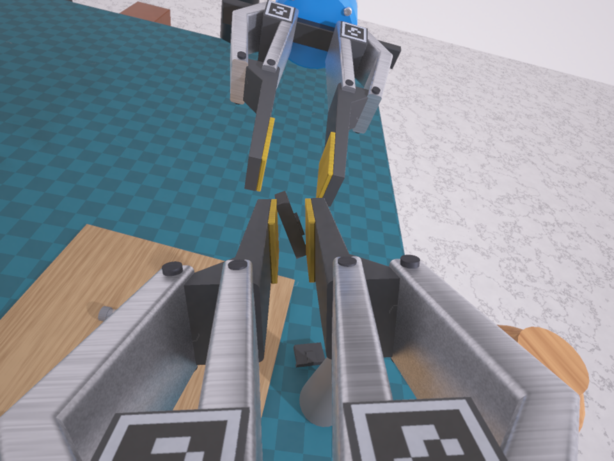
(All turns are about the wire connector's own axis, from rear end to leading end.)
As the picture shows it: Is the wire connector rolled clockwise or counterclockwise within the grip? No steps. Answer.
counterclockwise

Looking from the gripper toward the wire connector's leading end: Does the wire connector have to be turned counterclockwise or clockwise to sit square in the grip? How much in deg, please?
clockwise, 18°

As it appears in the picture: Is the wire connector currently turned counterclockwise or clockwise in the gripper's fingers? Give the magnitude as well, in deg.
counterclockwise, 18°

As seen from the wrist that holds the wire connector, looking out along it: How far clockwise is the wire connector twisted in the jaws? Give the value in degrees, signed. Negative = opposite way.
-18
